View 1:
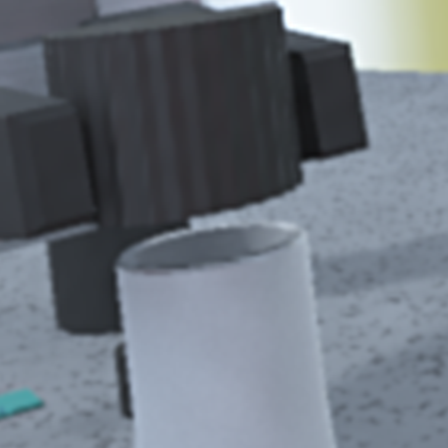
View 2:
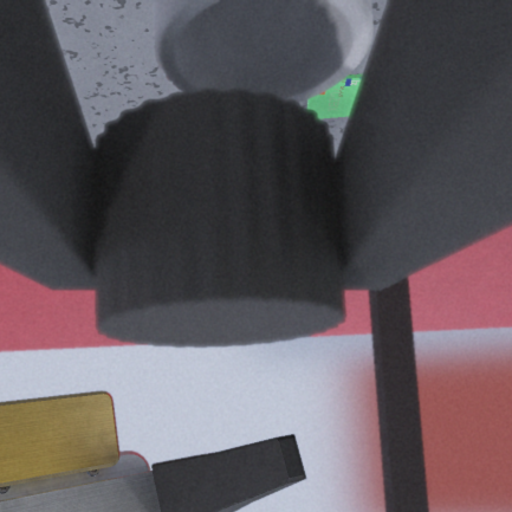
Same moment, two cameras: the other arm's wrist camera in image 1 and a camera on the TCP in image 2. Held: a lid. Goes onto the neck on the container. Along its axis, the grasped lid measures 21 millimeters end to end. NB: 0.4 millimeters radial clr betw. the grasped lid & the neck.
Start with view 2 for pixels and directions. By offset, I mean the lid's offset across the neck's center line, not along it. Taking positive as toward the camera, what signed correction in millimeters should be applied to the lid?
+7 mm
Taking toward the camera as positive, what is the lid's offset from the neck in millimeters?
-7 mm
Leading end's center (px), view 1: (185, 196)
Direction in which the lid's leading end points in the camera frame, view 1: [0.12, 0.99, 0.00]
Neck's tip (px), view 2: (262, 53)
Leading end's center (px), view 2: (213, 156)
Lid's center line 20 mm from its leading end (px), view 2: (220, 319)
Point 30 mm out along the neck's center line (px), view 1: (184, 5)
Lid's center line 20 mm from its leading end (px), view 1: (165, 28)
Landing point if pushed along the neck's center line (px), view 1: (193, 263)
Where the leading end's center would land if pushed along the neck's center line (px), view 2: (211, 94)
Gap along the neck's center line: 8 mm
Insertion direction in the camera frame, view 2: [-0.04, -0.99, 0.14]
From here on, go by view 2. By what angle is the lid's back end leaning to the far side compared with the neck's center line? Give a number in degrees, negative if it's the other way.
0.0
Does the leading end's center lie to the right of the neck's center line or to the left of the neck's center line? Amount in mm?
Left, 6 mm
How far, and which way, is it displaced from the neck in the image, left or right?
6 mm left
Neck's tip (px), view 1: (212, 244)
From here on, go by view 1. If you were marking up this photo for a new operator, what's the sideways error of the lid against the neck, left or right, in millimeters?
Left, 3 mm
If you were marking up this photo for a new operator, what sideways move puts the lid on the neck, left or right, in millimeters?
Right, 3 mm
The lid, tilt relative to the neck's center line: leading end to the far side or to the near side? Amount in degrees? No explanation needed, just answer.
0.0°
